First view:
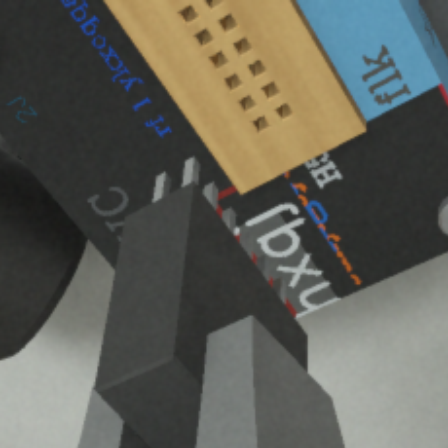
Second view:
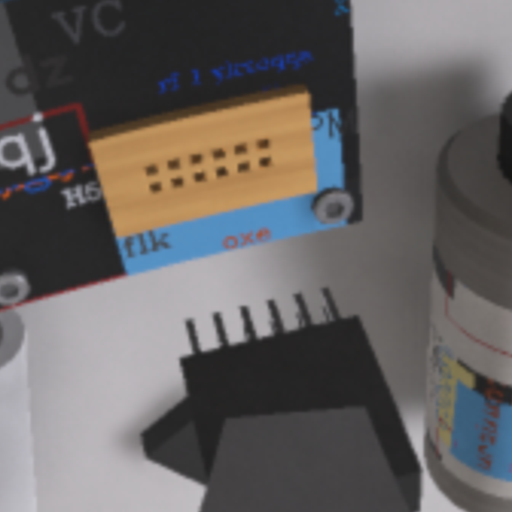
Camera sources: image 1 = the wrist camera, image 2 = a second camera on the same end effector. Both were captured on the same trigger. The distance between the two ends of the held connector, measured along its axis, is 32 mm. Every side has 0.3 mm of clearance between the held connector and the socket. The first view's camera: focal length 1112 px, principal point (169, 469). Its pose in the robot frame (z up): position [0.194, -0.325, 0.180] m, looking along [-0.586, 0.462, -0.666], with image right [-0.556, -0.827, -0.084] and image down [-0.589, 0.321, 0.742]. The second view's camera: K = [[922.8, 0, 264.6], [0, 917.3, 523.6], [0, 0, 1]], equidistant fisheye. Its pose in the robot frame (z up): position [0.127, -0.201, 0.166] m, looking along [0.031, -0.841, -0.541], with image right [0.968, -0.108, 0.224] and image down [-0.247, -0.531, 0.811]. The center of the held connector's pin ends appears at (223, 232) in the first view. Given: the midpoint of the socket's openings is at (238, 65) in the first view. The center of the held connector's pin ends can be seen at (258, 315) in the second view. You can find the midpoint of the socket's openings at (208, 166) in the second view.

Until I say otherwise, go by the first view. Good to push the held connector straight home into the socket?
Yes. It's lined up and straight, so slide it straight in.
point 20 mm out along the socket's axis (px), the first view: (230, 152)
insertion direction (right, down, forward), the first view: [0.08, -0.74, 0.67]
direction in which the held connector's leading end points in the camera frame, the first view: [0.08, -0.74, 0.66]
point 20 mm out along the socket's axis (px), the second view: (235, 243)
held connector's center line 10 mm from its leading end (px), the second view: (276, 370)
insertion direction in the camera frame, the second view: [-0.22, -0.81, 0.54]
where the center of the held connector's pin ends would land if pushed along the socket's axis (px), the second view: (208, 166)
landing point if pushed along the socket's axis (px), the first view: (238, 65)
